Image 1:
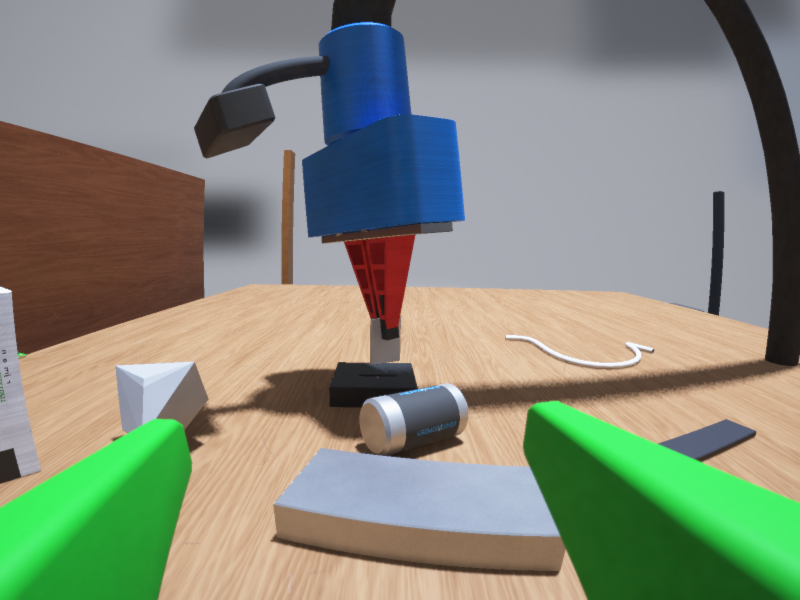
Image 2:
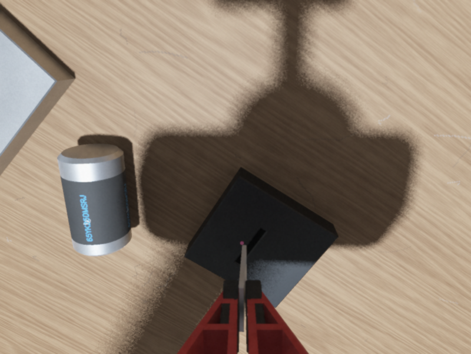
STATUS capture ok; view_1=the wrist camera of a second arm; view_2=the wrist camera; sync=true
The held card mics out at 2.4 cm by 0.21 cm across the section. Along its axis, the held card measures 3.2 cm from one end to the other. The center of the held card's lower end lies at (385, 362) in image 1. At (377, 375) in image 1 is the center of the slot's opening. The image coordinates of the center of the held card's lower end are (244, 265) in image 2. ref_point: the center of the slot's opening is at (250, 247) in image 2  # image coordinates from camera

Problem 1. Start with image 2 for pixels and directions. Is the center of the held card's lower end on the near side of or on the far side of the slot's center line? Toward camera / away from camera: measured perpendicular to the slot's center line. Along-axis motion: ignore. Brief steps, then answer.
Image 2: leading end at (244, 265), slot at (250, 247)
Image 1: leading end at (385, 362), slot at (377, 375)
Let g be the gap along the axis, d the offset away from image 2's camera, and s the offset to the right in image 2
s ≈ -2.4 mm
In image 2 it looks 9.0 mm out along the axis: 0.55 g + 0.84 d + 0.01 s = 9.0
In image 1 it looks 9.1 mm out along the axis: 0.96 g + 0.14 d + 0.25 s = 9.1
Solving: g = 9.4 mm, d = 4.6 mm
So: Far side

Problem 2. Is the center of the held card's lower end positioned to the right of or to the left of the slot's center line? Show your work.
Leading end at (244, 265), slot at (250, 247)
Gap along the axis ≈ 9.5 mm
Pushed straight in, it lands at (245, 254)
Its miss has a component of 4.5 px left
Scale that way ≈ 1.85 px/mm
Offset = 4.5 / 1.85 = 2.4 mm
So: Left

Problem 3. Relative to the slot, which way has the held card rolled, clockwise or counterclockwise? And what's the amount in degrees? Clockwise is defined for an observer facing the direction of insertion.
Counterclockwise, 33°

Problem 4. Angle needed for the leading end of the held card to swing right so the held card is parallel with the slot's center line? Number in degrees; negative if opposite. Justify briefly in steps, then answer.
Leading end at (244, 265)
30 mm back along its center line: (241, 307)
If it were straight, that would be at (241, 307)
The difference has a component of 0.0 px right
At about 2.32 px/mm, that's 0.0 / 2.32 = 0.0 mm
Its tail end leans asin(0.0 / 30) = 0° that way
So: 0
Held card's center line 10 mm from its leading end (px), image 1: (385, 348)
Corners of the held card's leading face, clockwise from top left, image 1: (369, 364), (398, 360), (400, 360), (371, 365)
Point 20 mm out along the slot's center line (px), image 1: (378, 347)
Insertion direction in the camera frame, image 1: [-0.02, 0.99, 0.12]
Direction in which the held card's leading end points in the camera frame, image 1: [-0.02, 0.99, 0.12]
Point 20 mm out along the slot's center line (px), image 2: (249, 270)
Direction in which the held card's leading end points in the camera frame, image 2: [0.07, -0.35, 0.93]
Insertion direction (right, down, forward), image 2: [0.07, -0.35, 0.93]
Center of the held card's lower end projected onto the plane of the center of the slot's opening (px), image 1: (385, 375)

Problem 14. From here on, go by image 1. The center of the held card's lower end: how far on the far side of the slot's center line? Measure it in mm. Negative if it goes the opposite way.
0.2

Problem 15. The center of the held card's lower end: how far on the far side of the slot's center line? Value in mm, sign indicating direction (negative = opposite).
0.2
